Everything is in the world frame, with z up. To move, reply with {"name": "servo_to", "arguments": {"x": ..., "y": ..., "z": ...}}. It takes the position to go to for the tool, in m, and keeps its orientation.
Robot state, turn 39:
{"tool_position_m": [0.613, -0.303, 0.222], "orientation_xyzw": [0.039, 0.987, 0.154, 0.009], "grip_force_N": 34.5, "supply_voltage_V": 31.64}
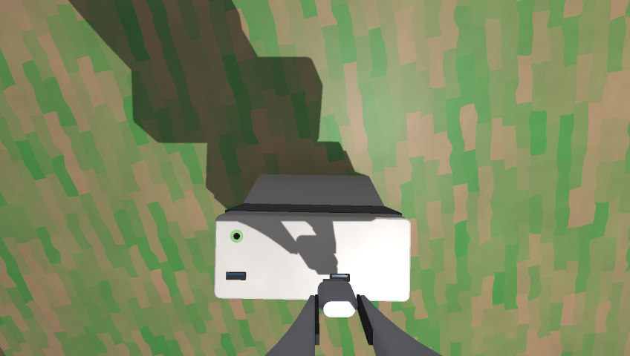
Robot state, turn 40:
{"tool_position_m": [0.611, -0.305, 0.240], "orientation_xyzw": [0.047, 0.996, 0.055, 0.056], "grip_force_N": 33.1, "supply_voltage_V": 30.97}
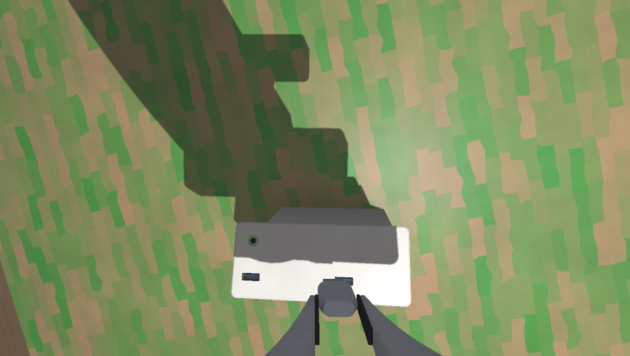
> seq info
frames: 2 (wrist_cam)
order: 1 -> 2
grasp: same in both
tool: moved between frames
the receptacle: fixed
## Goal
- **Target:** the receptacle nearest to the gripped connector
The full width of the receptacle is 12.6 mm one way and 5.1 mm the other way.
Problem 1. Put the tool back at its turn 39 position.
{"name": "servo_to", "arguments": {"x": 0.613, "y": -0.303, "z": 0.222}}
